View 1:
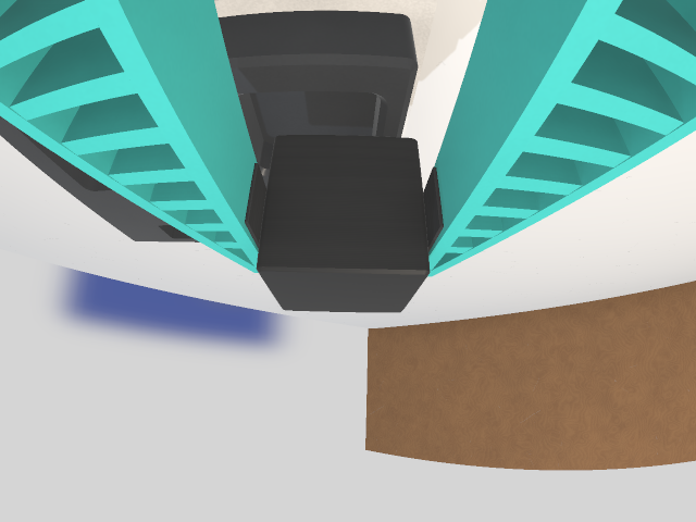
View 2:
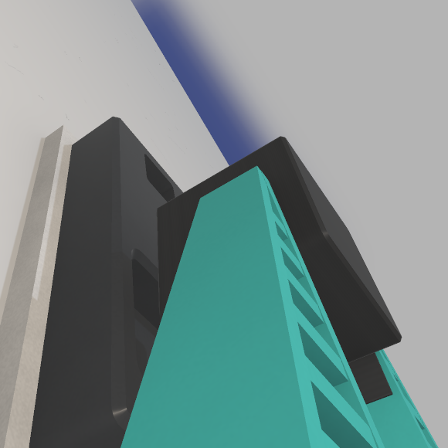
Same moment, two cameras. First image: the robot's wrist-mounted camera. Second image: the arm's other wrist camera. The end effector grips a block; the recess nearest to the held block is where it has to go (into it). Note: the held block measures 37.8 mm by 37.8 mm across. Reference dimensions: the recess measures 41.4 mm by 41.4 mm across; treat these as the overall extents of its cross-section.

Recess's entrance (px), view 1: (310, 140)
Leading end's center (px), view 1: (345, 174)
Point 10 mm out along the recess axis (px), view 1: (308, 166)
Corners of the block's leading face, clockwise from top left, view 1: (277, 135), (415, 138), (396, 206), (292, 204)
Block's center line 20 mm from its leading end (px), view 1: (343, 233)
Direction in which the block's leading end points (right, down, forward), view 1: [0.02, -0.93, 0.36]
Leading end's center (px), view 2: (200, 300)
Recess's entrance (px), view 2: (185, 347)
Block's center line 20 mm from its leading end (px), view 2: (270, 265)
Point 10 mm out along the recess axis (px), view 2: (216, 330)
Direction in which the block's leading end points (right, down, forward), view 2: [-0.80, 0.50, 0.33]
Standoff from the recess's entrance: 12 mm
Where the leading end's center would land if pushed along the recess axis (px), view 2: (160, 322)
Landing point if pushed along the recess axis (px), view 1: (346, 142)
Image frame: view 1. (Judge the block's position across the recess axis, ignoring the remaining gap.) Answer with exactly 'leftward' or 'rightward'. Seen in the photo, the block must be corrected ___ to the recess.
leftward
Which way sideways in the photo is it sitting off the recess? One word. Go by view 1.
right
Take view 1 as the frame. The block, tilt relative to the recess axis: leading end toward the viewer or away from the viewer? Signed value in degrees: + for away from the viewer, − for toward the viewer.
+4
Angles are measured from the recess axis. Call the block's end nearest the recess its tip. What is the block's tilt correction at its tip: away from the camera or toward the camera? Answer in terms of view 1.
The tip needs 4° toward the camera.
